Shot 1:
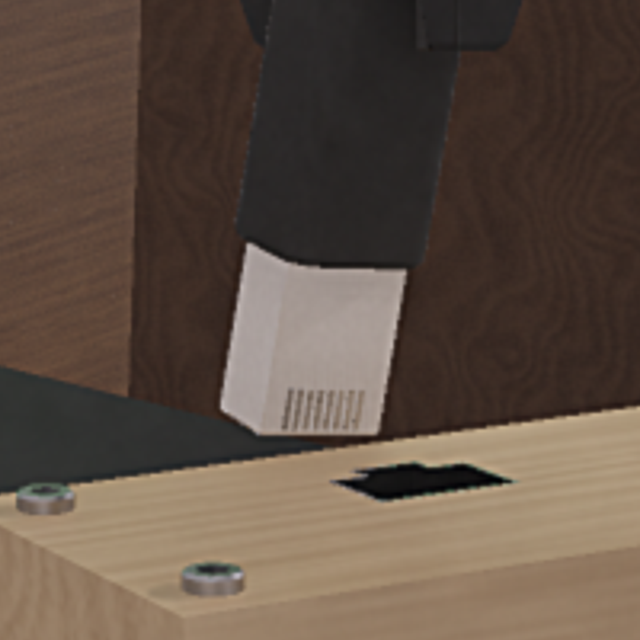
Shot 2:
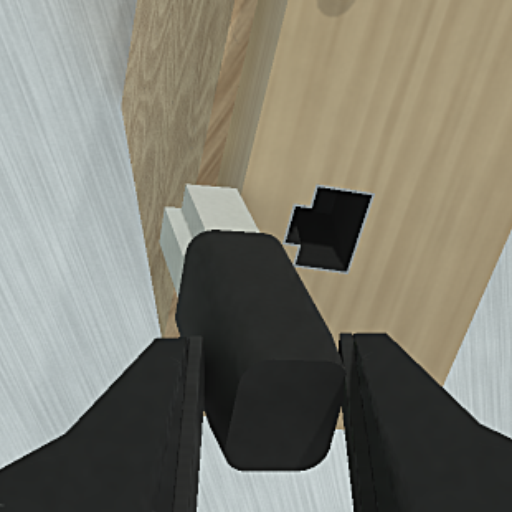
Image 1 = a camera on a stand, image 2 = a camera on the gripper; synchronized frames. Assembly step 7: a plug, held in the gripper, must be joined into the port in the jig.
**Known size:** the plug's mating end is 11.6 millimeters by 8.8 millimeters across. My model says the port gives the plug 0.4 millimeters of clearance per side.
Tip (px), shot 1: (298, 423)
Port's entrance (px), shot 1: (423, 482)
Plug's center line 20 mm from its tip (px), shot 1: (337, 192)
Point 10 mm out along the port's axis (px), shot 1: (423, 359)
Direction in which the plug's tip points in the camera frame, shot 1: [-0.15, 0.97, 0.18]
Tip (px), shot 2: (203, 226)
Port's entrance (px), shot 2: (332, 230)
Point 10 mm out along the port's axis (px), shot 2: (344, 273)
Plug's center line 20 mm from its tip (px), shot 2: (237, 305)
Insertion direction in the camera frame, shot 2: [-0.11, -0.62, 0.77]
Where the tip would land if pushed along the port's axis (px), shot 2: (203, 220)
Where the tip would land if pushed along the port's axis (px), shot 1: (298, 440)

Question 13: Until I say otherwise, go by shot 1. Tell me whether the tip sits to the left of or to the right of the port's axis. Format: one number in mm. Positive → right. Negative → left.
-10.2

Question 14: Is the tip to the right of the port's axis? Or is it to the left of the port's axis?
Left

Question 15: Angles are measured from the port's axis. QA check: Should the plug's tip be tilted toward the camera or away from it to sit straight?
The tip should be tilted 2.1° toward the camera.

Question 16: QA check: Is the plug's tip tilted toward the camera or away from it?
The tip is tilted 2.1° away from the camera.

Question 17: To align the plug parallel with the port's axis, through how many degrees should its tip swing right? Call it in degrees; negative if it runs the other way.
9.9

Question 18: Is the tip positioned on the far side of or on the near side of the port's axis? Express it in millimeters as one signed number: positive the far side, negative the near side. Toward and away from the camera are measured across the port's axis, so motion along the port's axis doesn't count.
14.0

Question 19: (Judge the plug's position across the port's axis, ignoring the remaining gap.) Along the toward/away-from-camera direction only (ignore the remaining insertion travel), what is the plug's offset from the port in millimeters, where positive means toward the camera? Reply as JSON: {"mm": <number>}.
{"mm": -14.0}
